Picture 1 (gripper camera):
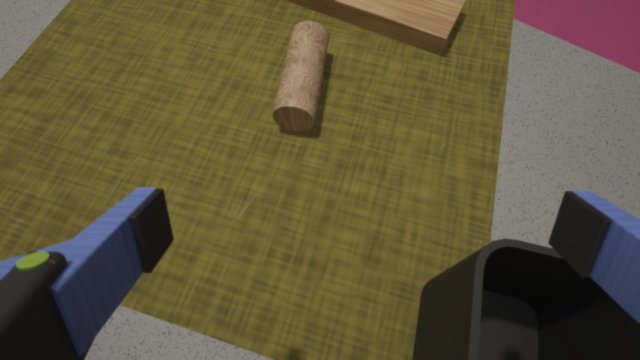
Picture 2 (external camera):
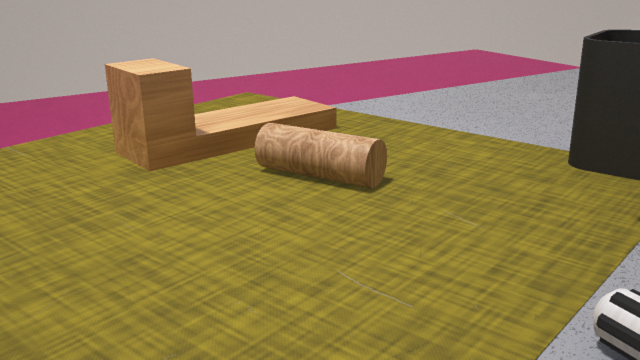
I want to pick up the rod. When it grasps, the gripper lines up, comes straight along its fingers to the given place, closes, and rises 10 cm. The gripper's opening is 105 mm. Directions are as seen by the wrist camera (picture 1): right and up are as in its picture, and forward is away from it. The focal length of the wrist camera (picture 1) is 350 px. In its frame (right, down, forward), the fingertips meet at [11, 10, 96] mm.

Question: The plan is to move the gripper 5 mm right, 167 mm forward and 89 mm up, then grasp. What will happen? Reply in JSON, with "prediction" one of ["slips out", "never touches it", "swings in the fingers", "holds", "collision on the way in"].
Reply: {"prediction": "holds"}
